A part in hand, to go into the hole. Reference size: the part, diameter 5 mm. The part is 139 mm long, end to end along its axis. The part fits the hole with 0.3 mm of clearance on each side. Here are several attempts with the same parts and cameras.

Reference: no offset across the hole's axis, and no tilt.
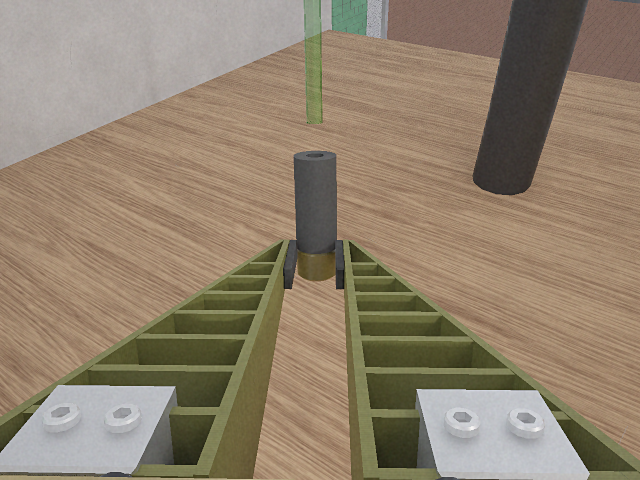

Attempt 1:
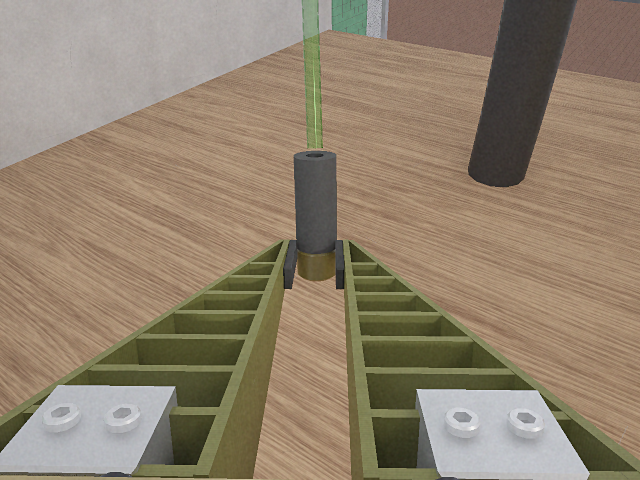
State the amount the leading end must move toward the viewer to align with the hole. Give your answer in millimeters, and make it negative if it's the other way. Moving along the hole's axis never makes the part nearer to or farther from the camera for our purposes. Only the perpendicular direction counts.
0.2
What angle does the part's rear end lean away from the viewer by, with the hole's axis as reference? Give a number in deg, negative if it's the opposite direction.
10
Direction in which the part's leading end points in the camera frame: [0.03, 0.98, 0.21]

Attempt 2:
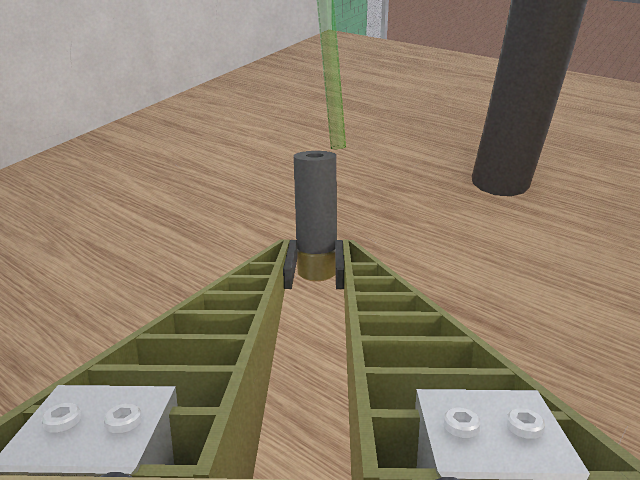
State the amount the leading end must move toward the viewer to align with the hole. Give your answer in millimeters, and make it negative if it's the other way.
1.7
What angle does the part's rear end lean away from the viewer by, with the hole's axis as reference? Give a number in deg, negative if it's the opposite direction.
-1
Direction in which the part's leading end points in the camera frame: [0.10, 0.92, 0.39]

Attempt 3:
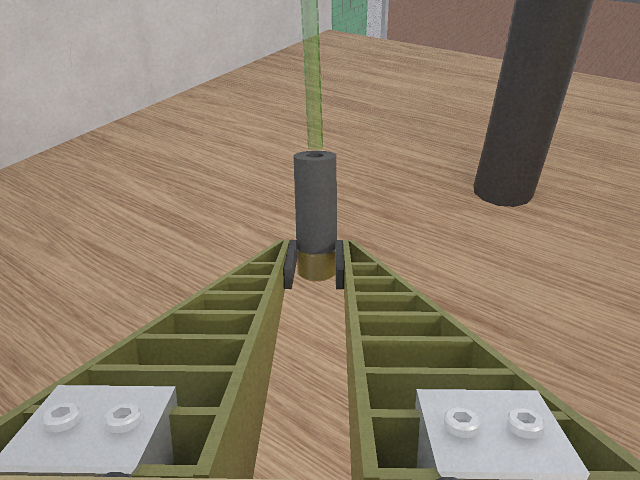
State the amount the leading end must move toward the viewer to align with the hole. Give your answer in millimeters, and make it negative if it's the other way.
3.3
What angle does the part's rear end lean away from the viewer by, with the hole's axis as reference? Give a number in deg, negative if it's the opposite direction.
-4
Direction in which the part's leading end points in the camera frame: [0.04, 0.90, 0.44]

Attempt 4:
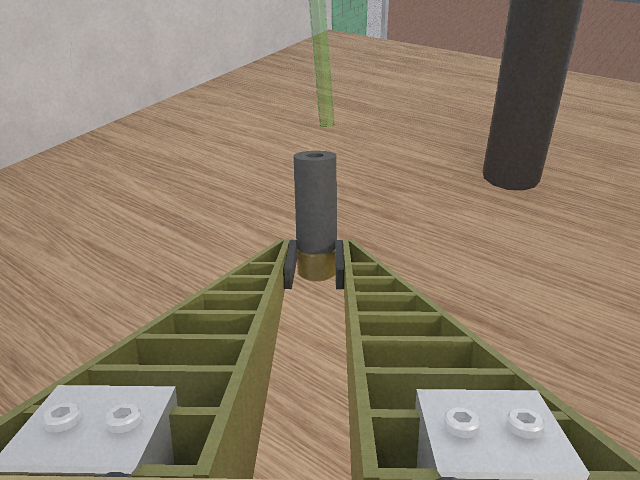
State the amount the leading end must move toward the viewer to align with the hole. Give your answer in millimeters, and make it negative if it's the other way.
7.4
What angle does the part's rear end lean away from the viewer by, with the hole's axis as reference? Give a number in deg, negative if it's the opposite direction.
0
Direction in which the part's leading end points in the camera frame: [0.09, 0.92, 0.37]

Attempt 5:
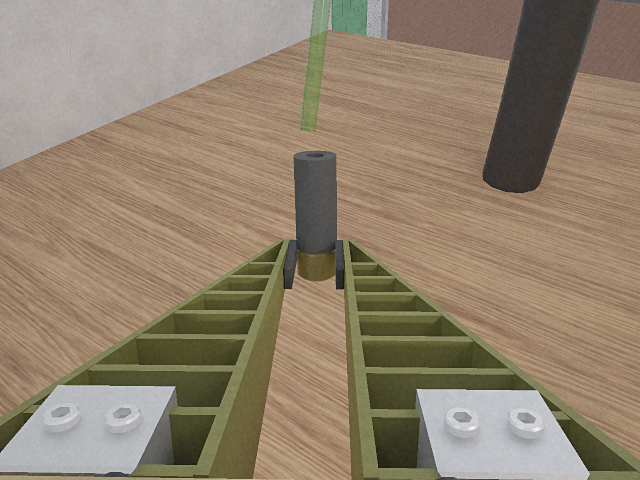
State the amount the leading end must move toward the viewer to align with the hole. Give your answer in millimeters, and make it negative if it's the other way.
-0.3
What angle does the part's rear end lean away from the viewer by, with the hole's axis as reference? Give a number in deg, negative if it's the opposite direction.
3
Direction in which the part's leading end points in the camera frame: [-0.12, 0.94, 0.33]

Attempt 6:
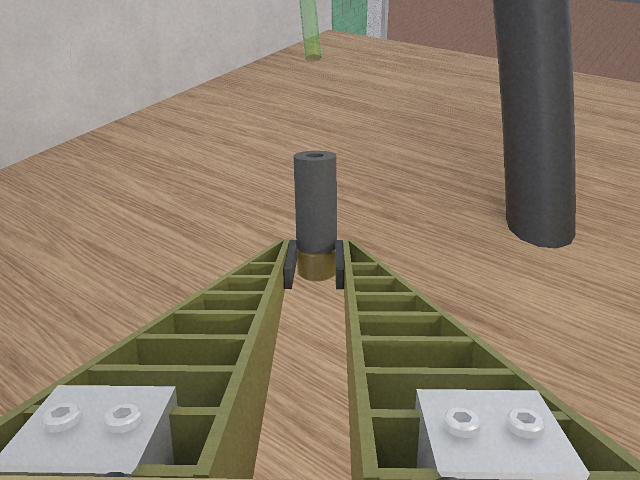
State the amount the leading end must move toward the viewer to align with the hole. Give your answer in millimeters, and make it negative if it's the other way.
0.0
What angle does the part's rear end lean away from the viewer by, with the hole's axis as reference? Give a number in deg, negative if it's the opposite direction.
29
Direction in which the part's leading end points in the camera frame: [0.10, 0.99, -0.13]

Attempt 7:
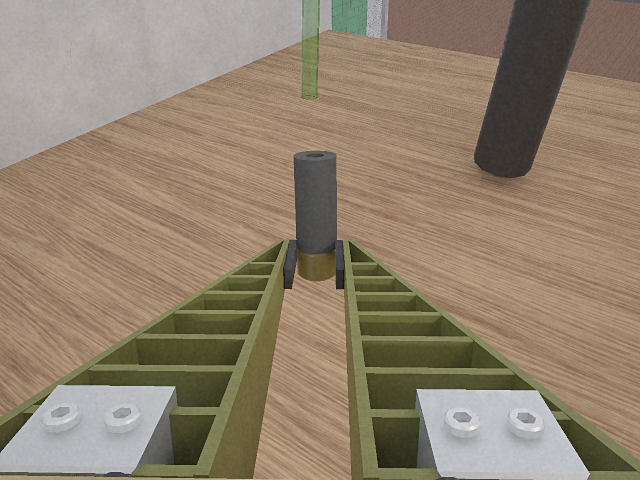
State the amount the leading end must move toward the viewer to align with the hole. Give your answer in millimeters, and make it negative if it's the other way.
-0.9
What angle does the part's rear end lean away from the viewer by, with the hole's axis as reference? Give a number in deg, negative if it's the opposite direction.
-6
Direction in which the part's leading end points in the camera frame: [-0.03, 0.88, 0.48]
